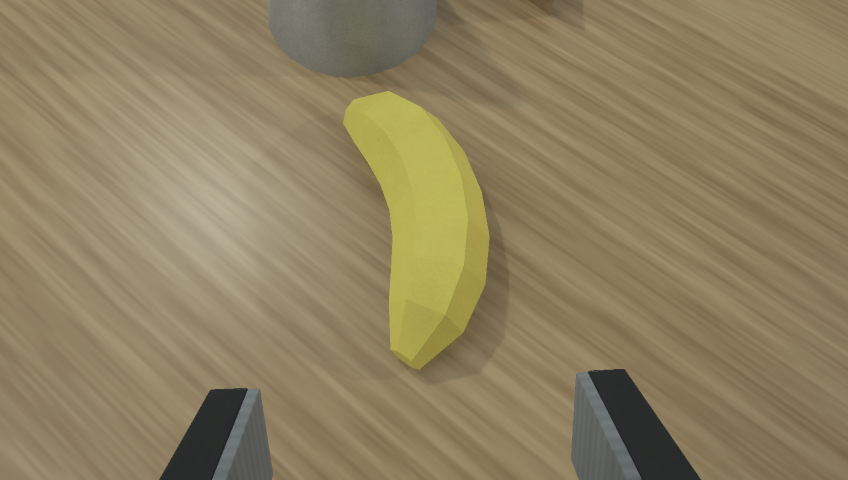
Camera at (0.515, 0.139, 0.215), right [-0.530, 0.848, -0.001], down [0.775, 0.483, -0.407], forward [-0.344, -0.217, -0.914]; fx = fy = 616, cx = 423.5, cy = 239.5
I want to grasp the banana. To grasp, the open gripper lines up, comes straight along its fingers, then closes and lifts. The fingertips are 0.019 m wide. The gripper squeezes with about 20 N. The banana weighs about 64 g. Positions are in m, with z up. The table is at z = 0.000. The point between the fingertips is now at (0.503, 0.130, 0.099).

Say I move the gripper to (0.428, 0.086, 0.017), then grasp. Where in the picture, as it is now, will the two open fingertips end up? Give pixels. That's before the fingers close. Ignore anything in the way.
(351, 209) and (506, 202)

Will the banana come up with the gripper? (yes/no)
yes
